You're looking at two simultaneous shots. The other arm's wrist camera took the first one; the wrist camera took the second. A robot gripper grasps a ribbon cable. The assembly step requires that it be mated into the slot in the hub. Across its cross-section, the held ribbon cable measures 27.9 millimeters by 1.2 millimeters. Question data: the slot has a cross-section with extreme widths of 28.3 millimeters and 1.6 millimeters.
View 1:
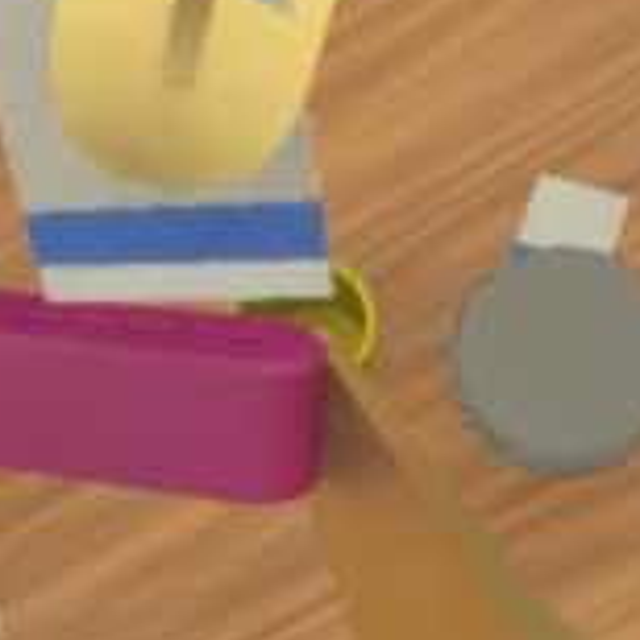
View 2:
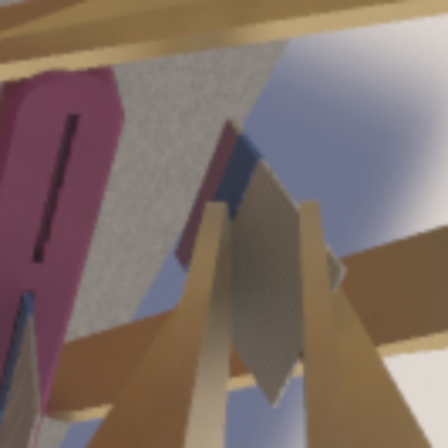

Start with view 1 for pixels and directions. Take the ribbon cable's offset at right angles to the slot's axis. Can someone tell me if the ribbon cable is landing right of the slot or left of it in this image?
It's landing right of it.

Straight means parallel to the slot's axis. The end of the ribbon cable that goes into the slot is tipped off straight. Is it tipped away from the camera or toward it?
away

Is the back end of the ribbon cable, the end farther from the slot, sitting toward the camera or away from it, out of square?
Toward the camera

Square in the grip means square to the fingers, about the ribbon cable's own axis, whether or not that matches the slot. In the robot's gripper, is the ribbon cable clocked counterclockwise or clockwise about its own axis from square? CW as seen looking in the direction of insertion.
clockwise

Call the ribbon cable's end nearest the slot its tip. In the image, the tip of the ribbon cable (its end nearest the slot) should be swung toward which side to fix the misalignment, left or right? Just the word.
left

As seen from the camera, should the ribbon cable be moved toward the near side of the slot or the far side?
far

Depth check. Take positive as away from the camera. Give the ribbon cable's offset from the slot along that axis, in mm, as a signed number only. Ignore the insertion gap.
-22.2
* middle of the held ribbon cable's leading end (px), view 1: (186, 296)
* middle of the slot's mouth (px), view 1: (141, 326)
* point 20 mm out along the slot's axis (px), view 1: (144, 151)
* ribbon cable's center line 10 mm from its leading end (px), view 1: (166, 204)
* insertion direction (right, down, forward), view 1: [-0.02, 0.96, 0.29]
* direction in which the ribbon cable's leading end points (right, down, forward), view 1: [0.20, 0.83, 0.53]
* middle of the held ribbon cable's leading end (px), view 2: (202, 188)
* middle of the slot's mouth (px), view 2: (54, 192)
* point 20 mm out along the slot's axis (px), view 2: (63, 263)
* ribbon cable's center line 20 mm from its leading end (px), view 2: (262, 275)
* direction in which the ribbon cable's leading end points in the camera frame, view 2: [-0.52, -0.65, 0.55]
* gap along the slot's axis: 10.4 mm
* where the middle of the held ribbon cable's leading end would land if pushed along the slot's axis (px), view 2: (191, 155)
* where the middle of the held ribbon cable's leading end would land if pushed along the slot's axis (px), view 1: (183, 399)

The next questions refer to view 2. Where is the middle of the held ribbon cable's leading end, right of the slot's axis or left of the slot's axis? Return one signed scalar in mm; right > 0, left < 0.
22.7

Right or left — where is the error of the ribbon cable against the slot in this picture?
Right
